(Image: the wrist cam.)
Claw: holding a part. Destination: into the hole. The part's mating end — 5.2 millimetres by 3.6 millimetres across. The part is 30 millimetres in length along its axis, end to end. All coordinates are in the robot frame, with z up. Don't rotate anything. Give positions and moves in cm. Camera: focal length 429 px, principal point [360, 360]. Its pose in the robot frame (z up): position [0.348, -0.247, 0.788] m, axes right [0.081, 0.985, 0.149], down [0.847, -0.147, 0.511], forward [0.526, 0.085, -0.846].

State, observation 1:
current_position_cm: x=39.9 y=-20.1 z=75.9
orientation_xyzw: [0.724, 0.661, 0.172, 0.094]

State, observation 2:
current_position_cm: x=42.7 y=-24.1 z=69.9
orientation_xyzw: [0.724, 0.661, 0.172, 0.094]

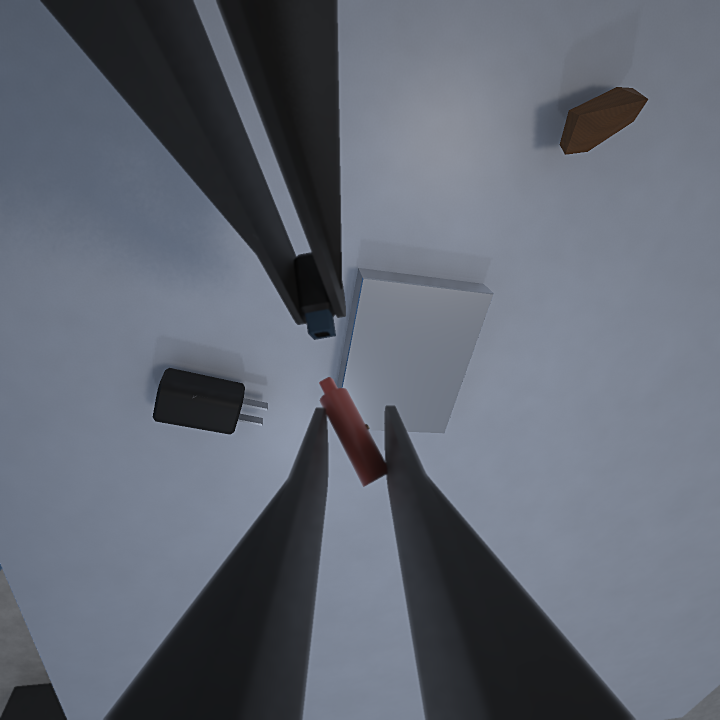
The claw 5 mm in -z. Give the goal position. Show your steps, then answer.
Now at x=42.7 y=-24.1 z=69.9
Move by x=0.0 y=0.0 z=-0.5
x: 42.7 + 0.0 = 42.7
y: -24.1 + 0.0 = -24.1
z: 69.9 - 0.5 = 69.4
So: x=42.7 y=-24.1 z=69.4

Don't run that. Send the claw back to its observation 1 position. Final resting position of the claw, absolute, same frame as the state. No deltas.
x=39.9 y=-20.1 z=75.9

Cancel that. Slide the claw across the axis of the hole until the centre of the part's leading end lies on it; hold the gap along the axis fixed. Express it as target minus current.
x=0.2 y=0.1 z=-0.2
